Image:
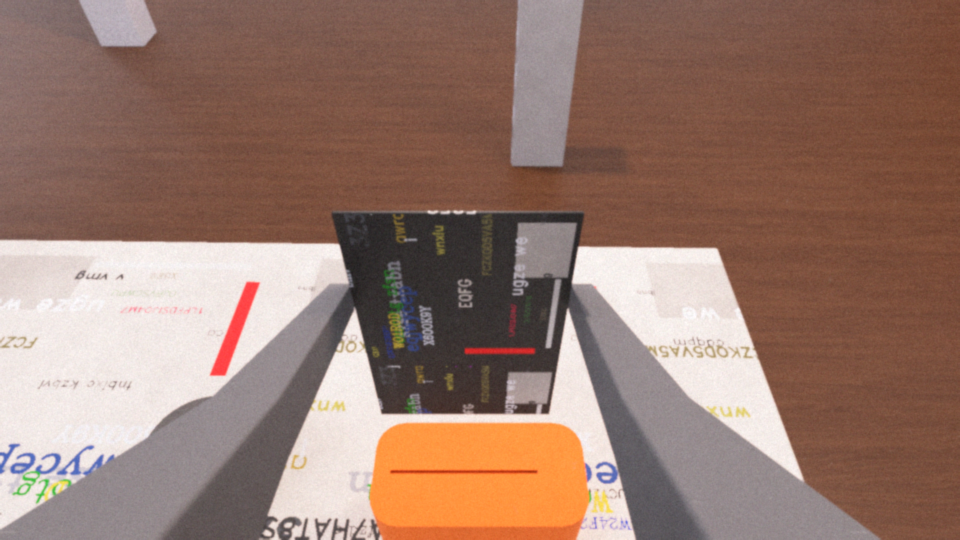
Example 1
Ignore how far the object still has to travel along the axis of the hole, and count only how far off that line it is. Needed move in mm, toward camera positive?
2.5 mm
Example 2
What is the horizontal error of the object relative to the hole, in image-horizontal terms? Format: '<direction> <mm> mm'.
right 1.3 mm
